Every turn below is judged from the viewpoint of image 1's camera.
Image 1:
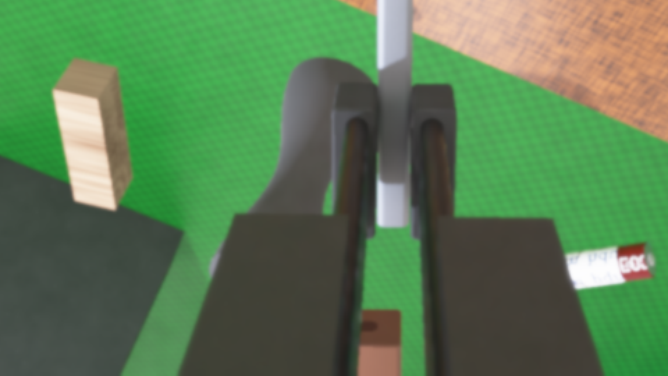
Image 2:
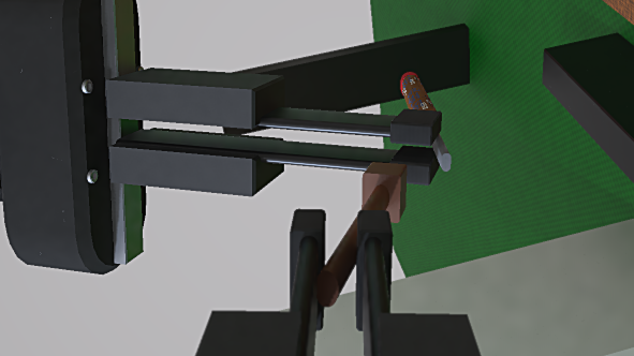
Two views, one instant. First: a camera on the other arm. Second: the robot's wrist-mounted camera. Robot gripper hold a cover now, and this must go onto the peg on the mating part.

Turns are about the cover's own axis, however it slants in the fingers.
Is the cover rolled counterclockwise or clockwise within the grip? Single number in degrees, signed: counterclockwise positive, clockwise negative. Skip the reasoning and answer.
0
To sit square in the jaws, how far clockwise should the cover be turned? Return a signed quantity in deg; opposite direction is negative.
0
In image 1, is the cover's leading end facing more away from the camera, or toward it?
Toward
